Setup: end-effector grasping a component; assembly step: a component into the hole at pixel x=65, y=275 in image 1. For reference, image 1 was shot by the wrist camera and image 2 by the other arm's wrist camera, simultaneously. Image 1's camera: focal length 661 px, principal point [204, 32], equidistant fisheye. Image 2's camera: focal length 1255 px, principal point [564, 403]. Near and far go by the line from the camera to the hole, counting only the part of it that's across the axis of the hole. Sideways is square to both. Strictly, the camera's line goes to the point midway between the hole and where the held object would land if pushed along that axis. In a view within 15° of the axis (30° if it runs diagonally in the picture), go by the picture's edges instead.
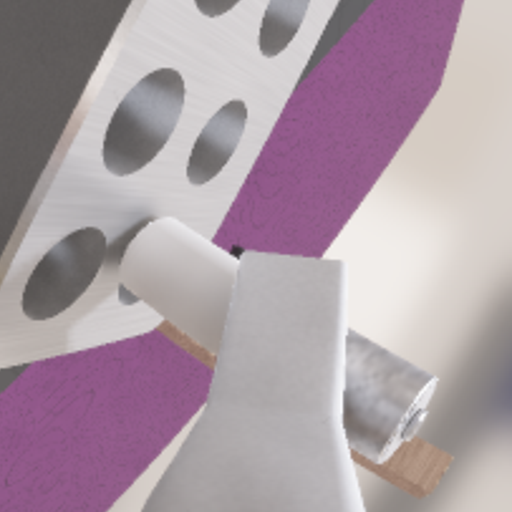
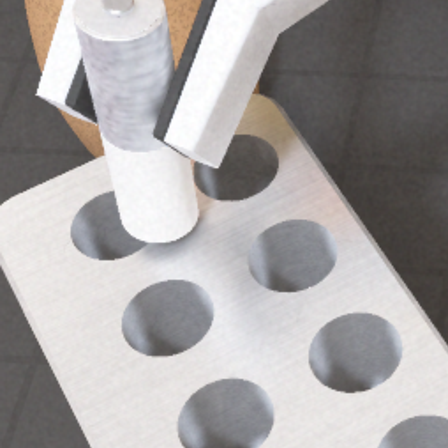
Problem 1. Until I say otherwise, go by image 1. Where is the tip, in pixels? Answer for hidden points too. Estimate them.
[150, 253]
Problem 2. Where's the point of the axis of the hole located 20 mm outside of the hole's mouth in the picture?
[169, 356]
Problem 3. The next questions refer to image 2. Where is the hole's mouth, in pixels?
[235, 167]
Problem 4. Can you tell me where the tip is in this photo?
[160, 215]
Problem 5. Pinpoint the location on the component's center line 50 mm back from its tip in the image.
[118, 7]
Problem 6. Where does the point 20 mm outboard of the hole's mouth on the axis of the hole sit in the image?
[208, 95]
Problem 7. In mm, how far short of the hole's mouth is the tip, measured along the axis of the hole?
2.3 mm
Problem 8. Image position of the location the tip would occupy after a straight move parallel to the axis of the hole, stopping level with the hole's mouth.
[163, 222]
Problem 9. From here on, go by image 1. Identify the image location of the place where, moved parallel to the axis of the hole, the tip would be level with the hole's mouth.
[140, 245]
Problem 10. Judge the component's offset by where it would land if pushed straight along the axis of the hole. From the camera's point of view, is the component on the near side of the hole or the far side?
The far side.
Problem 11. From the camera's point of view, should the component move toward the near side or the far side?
Toward the near side.
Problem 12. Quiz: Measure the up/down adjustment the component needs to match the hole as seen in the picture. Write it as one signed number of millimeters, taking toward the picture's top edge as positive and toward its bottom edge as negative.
-10.9 mm
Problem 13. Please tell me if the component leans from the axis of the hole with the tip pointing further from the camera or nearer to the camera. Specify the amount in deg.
further, 9.7 degrees
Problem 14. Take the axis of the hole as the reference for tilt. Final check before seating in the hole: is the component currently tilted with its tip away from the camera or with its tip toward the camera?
It is tilted with its tip 9.7° away from the camera.
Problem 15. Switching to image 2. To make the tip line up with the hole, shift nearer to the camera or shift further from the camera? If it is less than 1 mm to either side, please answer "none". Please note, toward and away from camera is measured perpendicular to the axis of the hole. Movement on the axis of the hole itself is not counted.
further
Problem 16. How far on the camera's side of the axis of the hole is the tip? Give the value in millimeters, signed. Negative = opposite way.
6.8
